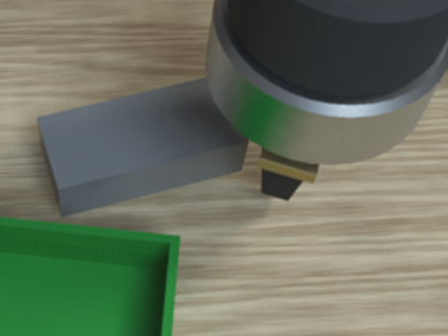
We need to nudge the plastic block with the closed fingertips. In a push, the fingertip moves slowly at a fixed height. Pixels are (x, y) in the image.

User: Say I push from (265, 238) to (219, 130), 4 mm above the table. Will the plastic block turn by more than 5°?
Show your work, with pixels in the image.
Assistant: In the image, it goes mostly up.
The center of mass is at (141, 144). Projected to the push's height, it's at (140, 154).
The push's line passes right of the center of mass.
Pushing up, right of the center of mass, turns it counterclockwise.
Answer: Yes.
